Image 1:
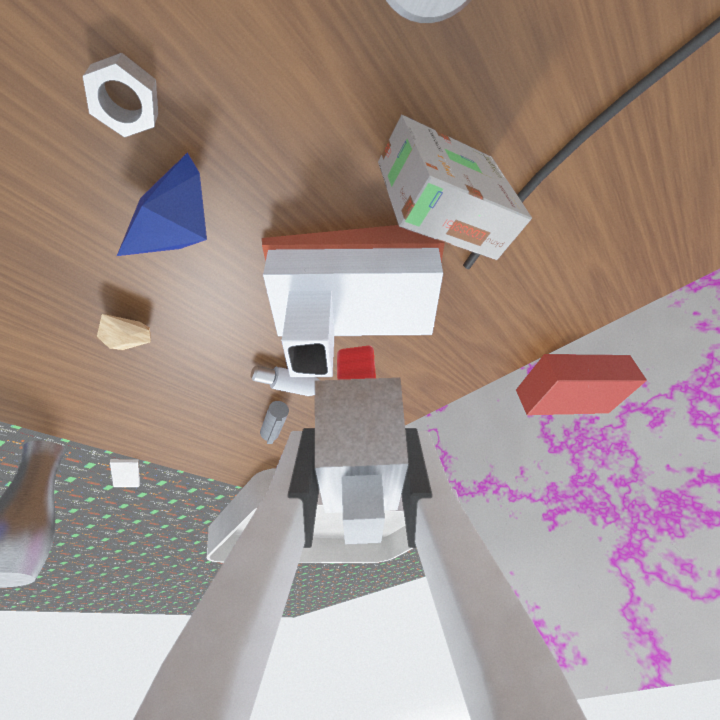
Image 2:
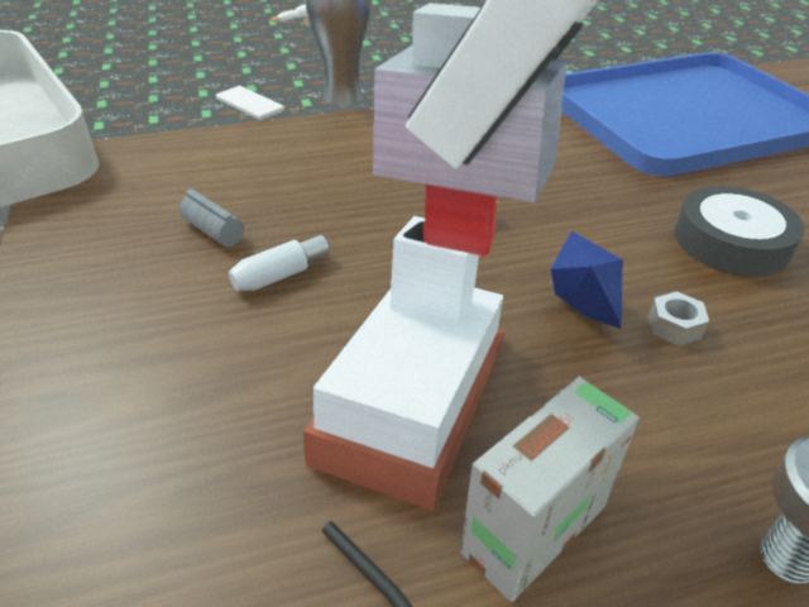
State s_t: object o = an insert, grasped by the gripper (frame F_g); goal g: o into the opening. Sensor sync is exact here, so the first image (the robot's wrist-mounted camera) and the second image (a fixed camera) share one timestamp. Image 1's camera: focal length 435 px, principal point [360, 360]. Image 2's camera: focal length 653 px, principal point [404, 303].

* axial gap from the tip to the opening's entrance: 11 mm
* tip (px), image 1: [355, 360]
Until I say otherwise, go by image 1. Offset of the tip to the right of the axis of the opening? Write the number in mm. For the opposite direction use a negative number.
+19
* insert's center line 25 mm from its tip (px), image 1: [358, 418]
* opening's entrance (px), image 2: [439, 234]
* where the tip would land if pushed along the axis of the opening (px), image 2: [457, 271]
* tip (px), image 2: [461, 240]
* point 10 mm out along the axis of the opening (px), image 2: [441, 208]
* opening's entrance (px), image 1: [308, 359]
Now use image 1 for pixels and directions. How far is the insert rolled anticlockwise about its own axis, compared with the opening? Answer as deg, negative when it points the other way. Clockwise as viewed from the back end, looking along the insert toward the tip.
-1
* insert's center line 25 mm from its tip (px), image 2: [466, 162]
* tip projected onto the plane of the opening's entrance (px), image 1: [355, 339]
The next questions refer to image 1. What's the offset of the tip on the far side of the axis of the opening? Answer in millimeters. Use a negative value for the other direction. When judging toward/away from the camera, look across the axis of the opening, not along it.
-15
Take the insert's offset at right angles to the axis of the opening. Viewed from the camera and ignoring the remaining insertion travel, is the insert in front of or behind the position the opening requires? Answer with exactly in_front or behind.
in_front
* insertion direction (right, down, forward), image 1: [0.00, -0.79, 0.62]
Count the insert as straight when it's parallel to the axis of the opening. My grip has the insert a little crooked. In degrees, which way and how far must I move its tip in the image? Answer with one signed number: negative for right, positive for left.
-3°
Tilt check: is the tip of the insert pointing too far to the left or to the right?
left
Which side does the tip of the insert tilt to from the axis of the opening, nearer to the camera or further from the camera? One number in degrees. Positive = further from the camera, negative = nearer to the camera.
-2
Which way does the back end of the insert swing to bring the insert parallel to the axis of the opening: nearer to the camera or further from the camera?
nearer
